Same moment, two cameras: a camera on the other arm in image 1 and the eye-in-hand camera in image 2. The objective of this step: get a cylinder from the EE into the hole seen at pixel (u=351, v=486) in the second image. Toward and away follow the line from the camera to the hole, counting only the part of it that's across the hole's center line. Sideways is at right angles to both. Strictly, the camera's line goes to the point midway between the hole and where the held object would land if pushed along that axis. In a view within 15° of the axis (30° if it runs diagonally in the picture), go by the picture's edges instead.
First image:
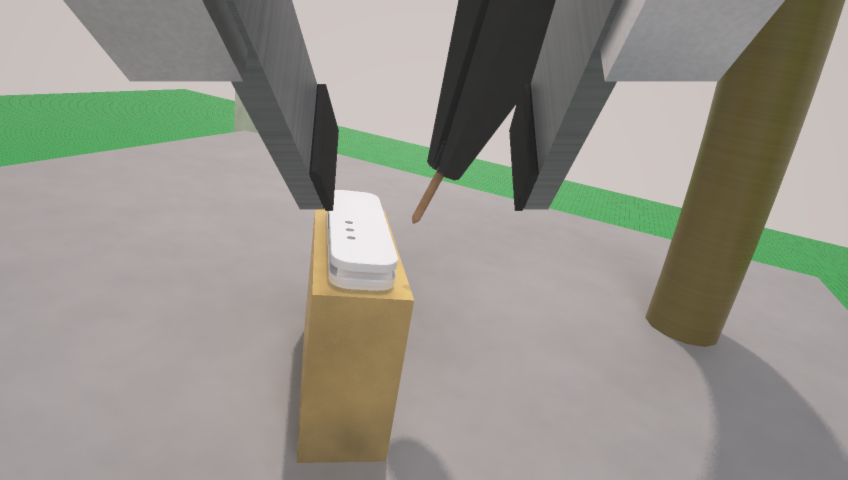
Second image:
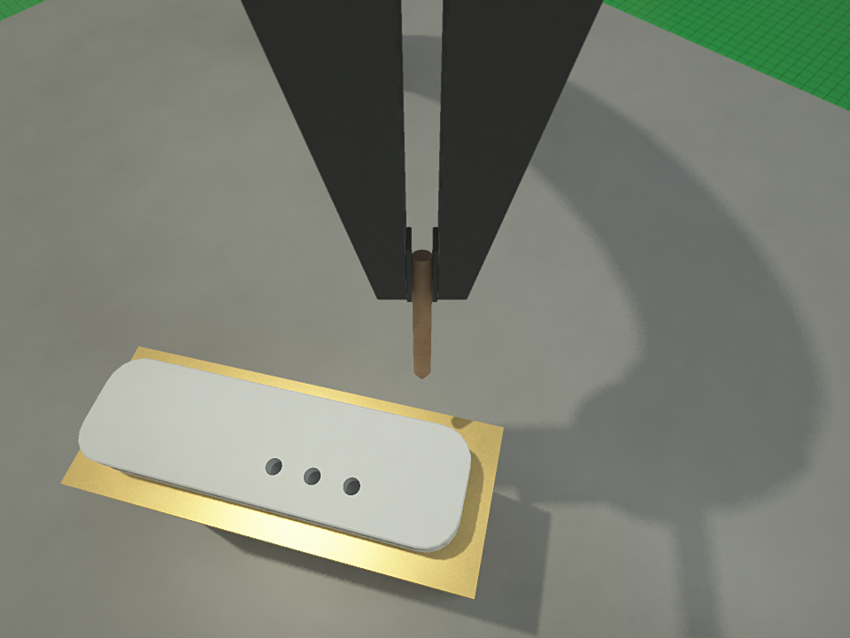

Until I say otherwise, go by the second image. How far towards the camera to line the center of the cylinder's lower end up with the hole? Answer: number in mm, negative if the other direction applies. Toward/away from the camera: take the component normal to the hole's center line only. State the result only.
16.4
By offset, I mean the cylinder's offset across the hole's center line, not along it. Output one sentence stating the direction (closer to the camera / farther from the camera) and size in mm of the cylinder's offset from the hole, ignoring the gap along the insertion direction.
The cylinder is 16.4 mm farther from the camera.
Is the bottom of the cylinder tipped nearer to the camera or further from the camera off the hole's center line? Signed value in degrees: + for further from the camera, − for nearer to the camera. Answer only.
-17
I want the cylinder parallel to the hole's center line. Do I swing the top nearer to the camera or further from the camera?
Nearer
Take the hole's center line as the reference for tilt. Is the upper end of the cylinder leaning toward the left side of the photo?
No
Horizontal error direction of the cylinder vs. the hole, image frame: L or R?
R
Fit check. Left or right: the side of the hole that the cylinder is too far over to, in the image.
Right
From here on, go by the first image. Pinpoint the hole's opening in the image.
(351, 237)
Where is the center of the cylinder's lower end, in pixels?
(413, 223)
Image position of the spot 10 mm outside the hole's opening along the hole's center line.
(353, 221)
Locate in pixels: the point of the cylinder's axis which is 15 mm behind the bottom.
(426, 199)
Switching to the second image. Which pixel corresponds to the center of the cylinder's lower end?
(422, 377)
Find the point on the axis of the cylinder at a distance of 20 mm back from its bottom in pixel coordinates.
(422, 325)
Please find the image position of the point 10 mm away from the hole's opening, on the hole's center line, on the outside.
(345, 479)
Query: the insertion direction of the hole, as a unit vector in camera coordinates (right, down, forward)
[0.05, 0.48, 0.87]
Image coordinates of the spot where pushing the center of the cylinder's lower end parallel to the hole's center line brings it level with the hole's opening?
(424, 398)
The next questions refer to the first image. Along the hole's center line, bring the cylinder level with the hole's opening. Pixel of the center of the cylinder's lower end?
(408, 252)
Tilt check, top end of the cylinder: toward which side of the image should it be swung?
Left
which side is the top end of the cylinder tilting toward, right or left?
right
